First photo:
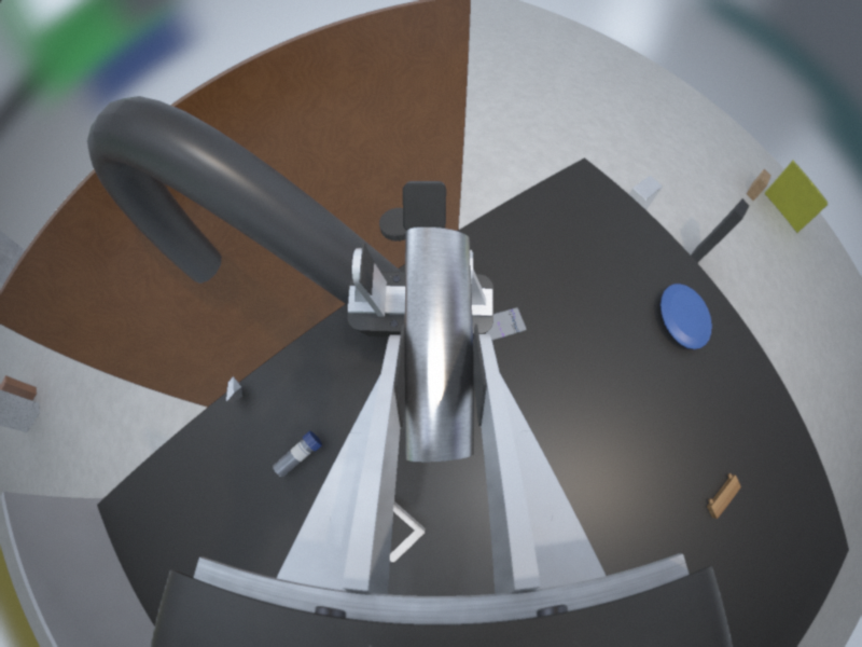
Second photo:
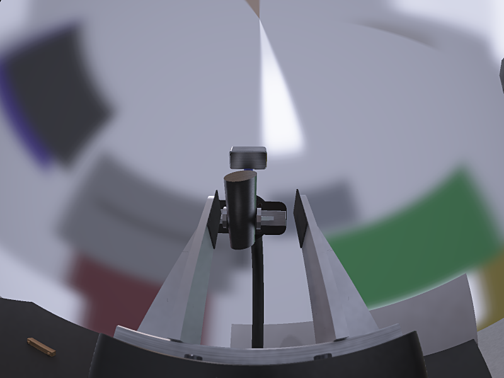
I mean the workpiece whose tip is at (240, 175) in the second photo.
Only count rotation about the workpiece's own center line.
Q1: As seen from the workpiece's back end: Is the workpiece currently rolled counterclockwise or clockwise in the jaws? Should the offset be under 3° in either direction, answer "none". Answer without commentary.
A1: Clockwise

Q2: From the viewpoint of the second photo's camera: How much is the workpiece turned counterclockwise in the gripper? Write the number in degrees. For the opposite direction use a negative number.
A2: 22

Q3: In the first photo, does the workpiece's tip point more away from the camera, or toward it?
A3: Away

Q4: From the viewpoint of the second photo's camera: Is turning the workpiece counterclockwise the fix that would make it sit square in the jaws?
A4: No
